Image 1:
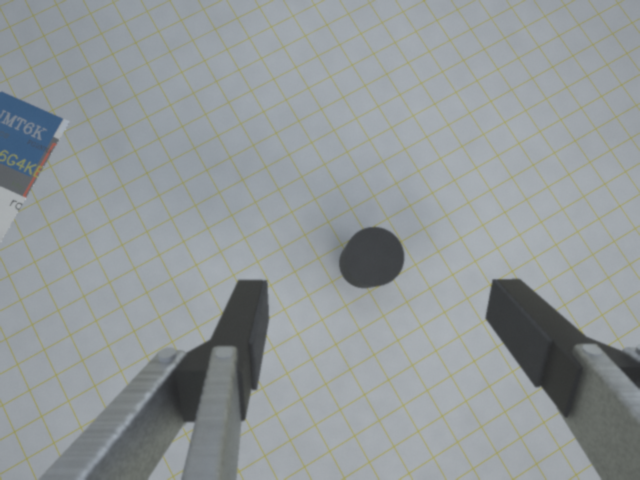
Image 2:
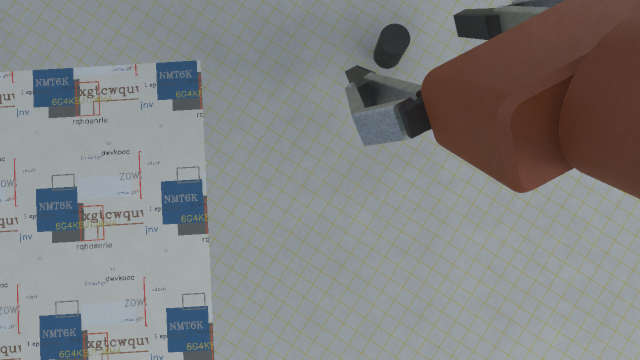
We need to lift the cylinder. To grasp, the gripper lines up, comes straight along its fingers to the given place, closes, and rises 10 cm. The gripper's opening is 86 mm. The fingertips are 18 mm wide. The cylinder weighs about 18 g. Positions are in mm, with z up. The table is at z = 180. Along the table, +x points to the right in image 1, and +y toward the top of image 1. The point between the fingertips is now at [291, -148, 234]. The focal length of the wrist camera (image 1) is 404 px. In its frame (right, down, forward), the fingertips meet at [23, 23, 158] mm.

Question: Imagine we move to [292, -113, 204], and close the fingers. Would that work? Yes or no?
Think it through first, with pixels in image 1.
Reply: Open fingertips: [279, 225] and [460, 225]
Their height above the table: 24 mm
Way in: clear.
The fingers overlap it by 20 mm from their tips.
Width at the pads: 25 mm
Once gripped, the pads press on it head-on.
Weight: about 18 g
Center of mass: [368, 260]
The pads can hold that.
Answer: Yes

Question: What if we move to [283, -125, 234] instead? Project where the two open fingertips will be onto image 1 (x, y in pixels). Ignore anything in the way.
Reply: [251, 241] and [466, 241]

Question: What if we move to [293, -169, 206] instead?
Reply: [278, 347] and [468, 346]

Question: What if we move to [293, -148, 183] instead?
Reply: [283, 299] and [449, 298]

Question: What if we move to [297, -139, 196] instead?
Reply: [289, 281] and [465, 280]

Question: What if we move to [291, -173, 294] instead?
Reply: [239, 411] and [604, 407]

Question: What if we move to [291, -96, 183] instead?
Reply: [280, 200] and [441, 200]

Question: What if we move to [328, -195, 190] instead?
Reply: [353, 399] and [529, 397]

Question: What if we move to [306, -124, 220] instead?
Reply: [307, 243] and [504, 243]
